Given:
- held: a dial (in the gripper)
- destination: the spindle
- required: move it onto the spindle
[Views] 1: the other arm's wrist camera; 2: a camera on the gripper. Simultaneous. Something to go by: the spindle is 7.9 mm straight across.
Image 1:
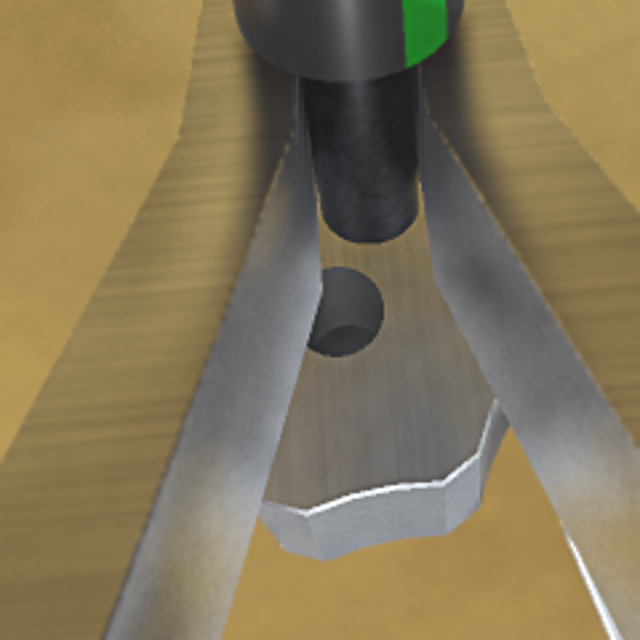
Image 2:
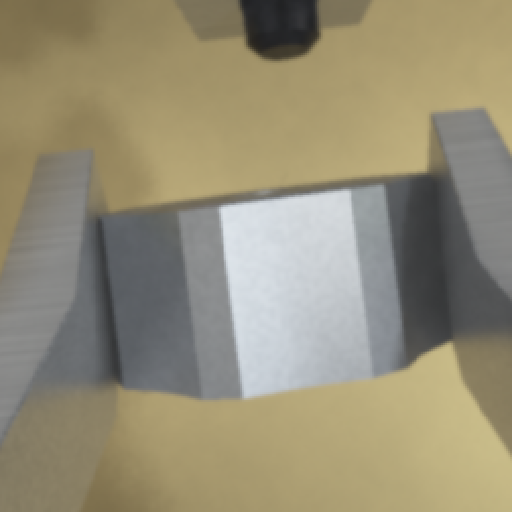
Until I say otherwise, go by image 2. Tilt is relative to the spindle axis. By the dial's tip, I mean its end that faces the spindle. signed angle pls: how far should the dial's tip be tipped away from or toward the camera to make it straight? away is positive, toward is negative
+9°

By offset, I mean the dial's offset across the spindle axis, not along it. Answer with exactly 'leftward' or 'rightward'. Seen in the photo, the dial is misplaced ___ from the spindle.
leftward
